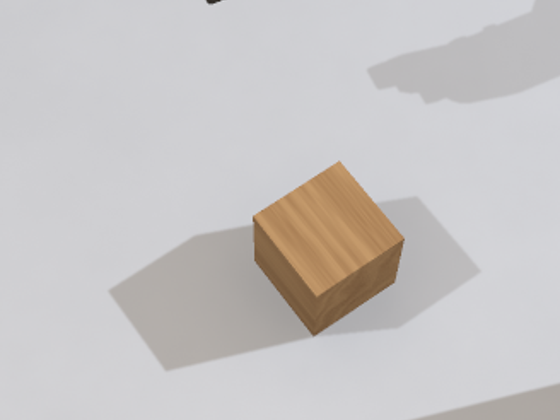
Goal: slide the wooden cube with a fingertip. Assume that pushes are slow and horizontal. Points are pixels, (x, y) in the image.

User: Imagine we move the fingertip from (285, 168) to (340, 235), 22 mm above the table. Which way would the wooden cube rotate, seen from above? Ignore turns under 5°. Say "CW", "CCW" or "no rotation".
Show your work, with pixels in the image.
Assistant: In the image, it goes mostly down.
The center of mass is at (326, 250).
The push's line passes right of the center of mass.
Pushing down, right of the center of mass, turns it clockwise.
Answer: CW
